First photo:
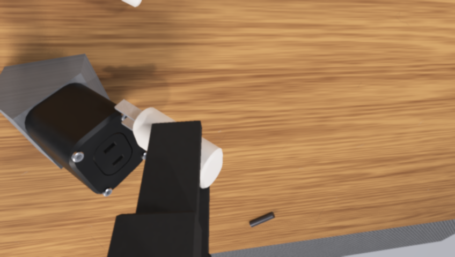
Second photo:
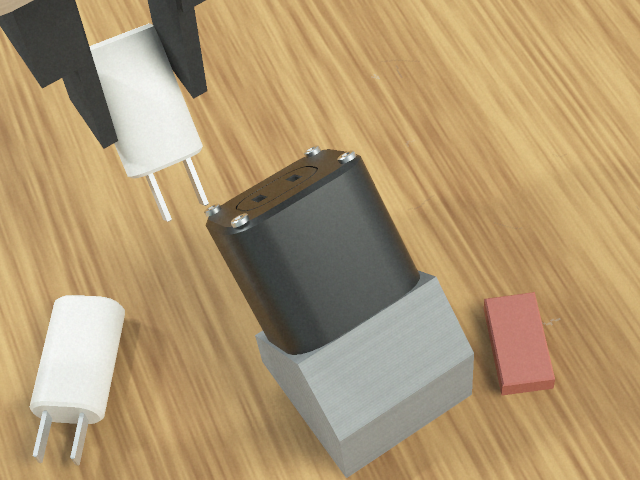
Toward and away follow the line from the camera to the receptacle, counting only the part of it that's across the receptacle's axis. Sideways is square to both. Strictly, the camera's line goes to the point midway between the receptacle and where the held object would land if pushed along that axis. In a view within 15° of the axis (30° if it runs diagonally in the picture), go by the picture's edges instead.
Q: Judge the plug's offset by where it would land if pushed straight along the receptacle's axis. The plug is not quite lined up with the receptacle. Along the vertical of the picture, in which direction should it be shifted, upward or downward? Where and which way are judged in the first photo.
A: Downward
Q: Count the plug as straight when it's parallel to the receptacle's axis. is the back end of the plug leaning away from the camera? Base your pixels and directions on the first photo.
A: yes
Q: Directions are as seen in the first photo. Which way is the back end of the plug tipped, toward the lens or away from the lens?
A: Away from the lens
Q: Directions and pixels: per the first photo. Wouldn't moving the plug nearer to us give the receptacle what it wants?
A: No
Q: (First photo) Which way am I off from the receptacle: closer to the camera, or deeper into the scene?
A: Closer to the camera.
